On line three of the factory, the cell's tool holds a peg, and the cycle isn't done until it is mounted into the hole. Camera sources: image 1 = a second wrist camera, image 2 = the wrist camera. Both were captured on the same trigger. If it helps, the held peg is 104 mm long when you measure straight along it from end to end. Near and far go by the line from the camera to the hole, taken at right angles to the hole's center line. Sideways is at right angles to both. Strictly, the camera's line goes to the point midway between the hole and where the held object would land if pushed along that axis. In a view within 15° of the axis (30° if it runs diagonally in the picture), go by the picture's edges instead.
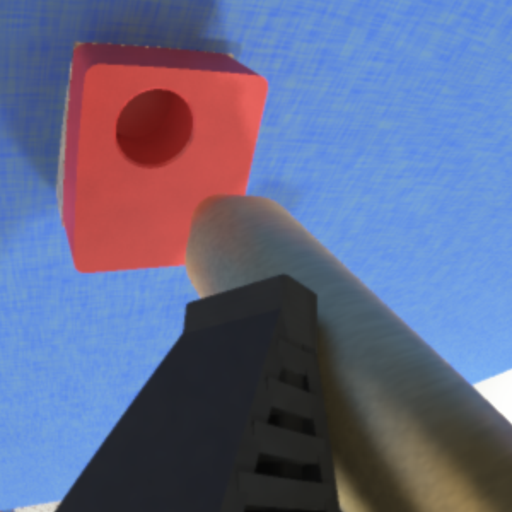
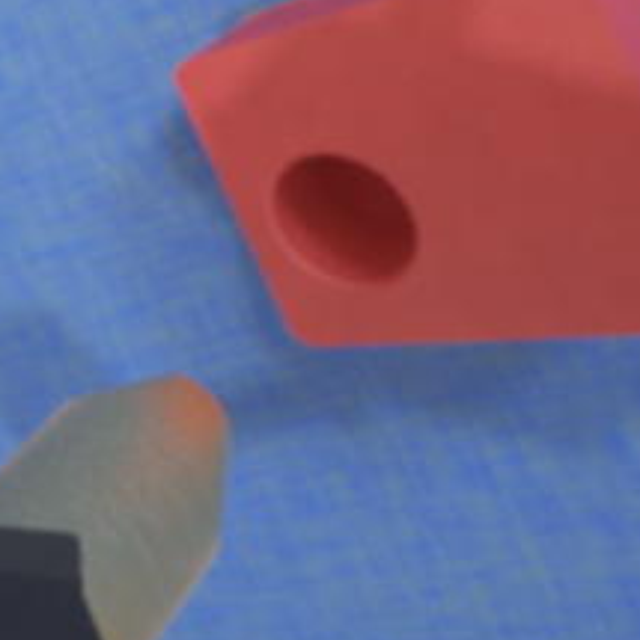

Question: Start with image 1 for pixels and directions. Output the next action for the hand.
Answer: Tilt the peg's back end 2° toward the bottom of the picture, pivoting on its tip. Shift the peg 1 mm to the right. Then guide it straight in.
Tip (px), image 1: (216, 218)
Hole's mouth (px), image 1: (155, 128)
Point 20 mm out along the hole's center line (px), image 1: (171, 149)
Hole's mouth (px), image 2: (338, 221)
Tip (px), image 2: (190, 413)
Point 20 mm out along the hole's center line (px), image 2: (298, 268)
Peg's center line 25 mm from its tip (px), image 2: (96, 524)
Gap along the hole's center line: 65 mm
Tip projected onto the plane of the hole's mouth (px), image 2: (343, 226)
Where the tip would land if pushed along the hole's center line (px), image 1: (152, 130)
